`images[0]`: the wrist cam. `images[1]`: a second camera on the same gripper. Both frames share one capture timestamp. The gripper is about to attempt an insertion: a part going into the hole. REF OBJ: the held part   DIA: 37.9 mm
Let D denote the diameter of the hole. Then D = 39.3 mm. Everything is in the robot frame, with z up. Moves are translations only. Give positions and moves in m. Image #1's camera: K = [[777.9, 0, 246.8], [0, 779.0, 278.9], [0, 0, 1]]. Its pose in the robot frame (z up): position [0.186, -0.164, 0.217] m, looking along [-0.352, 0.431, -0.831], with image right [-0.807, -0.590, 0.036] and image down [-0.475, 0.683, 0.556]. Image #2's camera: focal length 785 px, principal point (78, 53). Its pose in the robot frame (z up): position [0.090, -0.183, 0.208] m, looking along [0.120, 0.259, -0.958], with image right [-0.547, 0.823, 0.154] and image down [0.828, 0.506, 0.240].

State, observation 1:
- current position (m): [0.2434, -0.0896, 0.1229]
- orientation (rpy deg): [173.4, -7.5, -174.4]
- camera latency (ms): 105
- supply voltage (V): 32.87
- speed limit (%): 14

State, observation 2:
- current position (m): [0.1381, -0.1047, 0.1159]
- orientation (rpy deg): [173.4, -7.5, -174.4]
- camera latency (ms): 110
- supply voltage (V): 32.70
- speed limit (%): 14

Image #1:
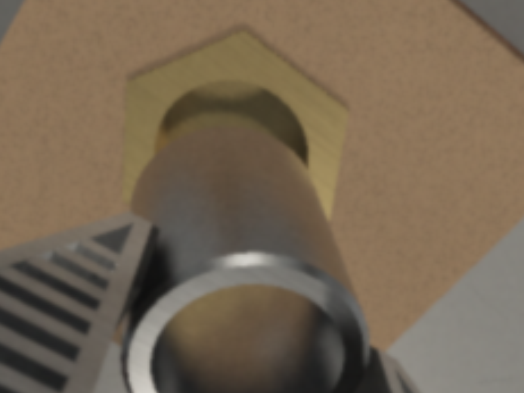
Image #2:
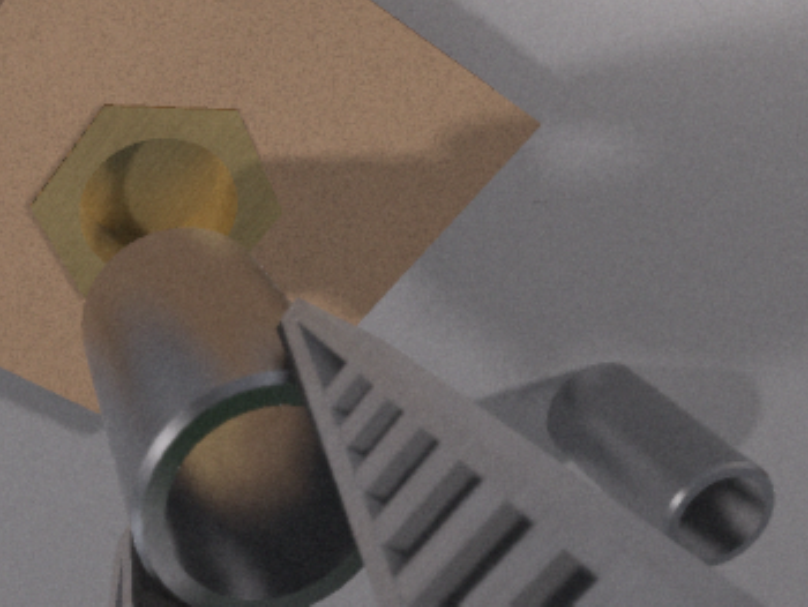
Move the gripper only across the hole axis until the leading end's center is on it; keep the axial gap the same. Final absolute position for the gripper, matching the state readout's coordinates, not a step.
[0.1378, -0.1001, 0.1159]
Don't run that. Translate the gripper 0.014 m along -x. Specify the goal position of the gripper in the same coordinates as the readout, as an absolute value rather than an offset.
[0.1241, -0.1047, 0.1159]
